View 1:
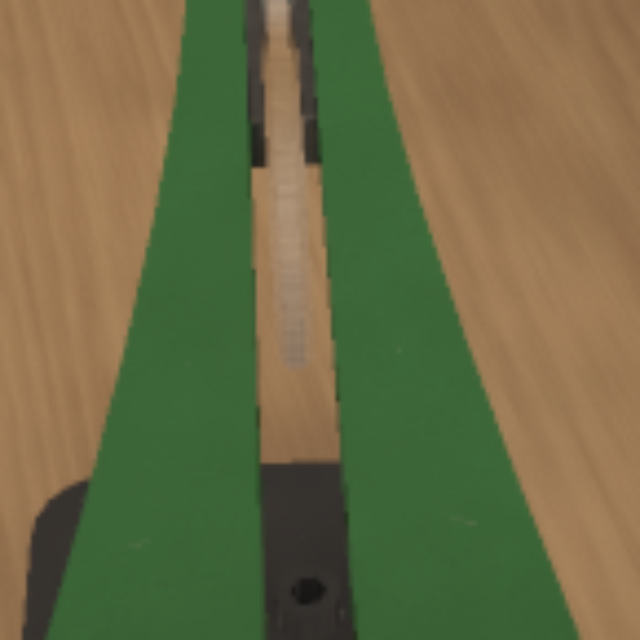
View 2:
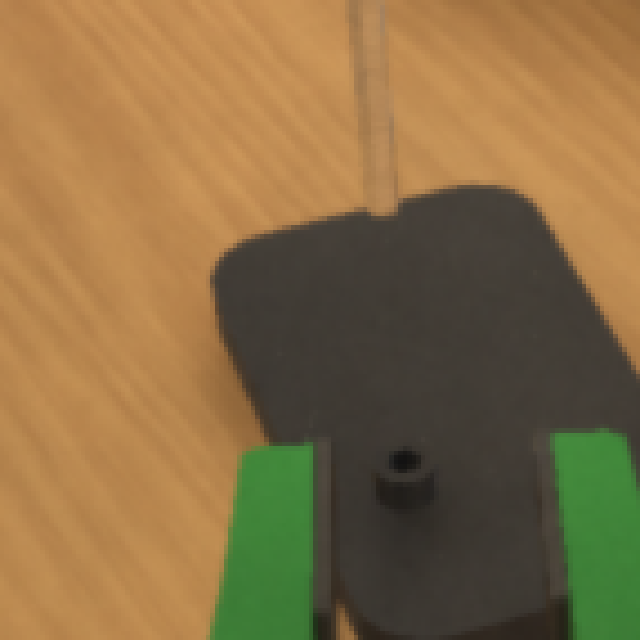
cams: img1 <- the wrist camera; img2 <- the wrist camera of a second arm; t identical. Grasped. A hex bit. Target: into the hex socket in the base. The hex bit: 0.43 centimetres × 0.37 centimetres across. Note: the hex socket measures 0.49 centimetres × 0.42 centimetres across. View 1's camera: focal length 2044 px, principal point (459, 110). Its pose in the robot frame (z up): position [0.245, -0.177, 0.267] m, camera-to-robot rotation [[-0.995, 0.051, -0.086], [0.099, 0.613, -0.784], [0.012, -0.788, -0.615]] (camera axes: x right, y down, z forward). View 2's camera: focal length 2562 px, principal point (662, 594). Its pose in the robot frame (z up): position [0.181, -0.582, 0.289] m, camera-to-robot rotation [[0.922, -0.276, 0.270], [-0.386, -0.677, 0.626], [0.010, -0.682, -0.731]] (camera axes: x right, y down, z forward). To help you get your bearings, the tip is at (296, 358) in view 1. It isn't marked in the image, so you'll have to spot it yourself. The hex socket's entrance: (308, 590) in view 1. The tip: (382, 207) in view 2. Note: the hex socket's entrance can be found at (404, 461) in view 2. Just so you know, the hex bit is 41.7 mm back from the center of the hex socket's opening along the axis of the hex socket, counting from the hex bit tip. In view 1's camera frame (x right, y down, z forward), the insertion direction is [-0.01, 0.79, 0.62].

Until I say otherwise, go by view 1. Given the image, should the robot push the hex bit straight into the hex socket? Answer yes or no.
Yes. It's lined up and straight, so guide it straight in.
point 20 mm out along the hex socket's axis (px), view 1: (302, 485)
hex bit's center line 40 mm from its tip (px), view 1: (281, 85)
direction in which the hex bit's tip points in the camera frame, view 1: [-0.01, 0.79, 0.62]
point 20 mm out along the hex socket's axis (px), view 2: (394, 345)
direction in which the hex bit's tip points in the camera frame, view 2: [-0.01, 0.68, 0.73]
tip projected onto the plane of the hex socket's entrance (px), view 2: (405, 462)
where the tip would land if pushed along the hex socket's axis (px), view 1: (308, 589)

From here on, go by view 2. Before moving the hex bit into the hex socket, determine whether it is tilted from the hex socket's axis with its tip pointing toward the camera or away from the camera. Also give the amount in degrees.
0°
